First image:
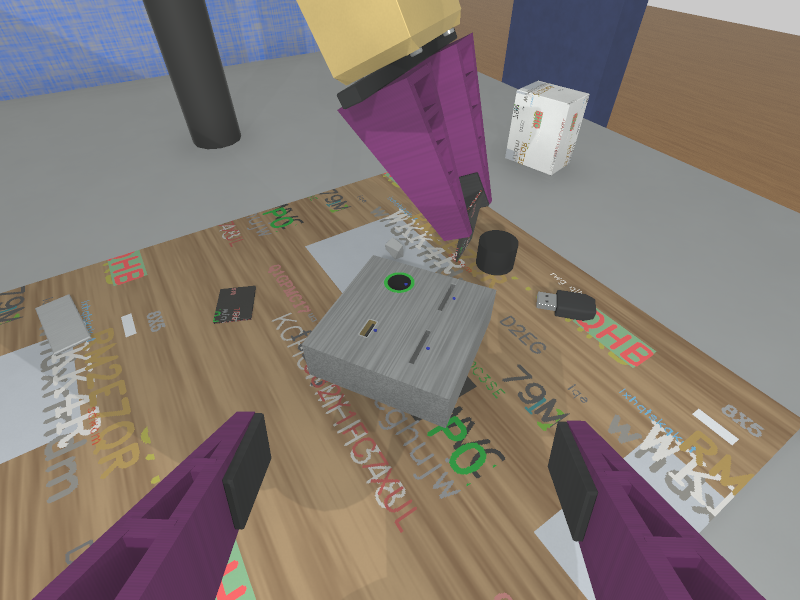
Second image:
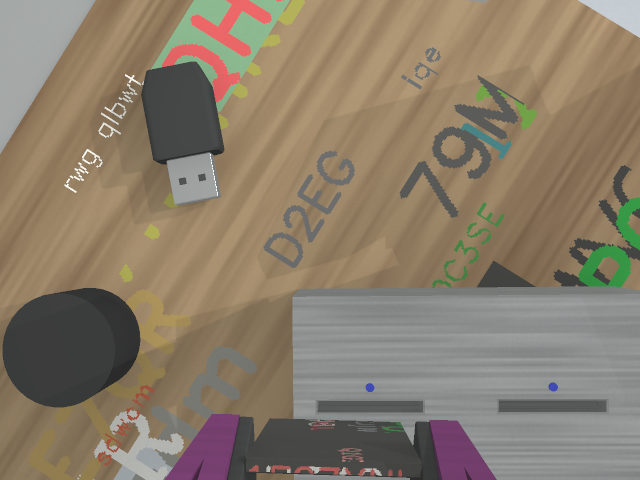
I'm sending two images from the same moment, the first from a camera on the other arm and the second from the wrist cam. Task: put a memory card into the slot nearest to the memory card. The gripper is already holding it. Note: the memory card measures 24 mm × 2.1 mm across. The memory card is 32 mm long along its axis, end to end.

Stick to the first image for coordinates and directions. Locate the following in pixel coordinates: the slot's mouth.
[446, 296]
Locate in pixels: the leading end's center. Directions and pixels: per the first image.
[463, 249]
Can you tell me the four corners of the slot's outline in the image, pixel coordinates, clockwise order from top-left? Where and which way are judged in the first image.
[451, 283], [455, 284], [441, 310], [437, 309]
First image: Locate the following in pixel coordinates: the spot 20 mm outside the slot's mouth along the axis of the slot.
[449, 271]
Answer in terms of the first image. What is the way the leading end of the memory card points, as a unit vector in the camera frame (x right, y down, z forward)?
[-0.08, 0.68, 0.72]
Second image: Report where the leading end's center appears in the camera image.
[334, 425]
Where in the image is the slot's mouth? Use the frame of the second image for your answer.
[370, 407]
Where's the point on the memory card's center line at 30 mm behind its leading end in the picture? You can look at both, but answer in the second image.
[333, 464]
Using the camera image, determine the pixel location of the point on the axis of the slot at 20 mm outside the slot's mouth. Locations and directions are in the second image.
[374, 432]
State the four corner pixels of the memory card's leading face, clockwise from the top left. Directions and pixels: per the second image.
[270, 418], [400, 421], [400, 433], [269, 429]
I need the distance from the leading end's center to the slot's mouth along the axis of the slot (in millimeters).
31 mm
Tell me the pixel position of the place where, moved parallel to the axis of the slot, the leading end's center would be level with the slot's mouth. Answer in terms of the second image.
[335, 388]
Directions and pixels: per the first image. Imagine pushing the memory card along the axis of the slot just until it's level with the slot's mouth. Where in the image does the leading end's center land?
[458, 290]
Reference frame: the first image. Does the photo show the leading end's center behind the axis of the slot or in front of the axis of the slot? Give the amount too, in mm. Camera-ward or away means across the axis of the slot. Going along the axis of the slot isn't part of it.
Behind, 7 mm
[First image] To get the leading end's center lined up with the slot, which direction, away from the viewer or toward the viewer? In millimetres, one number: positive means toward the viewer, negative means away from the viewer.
7
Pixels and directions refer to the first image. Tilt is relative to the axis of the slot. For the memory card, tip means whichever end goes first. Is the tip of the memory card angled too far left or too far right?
Too far left
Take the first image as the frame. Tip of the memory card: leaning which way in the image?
Left
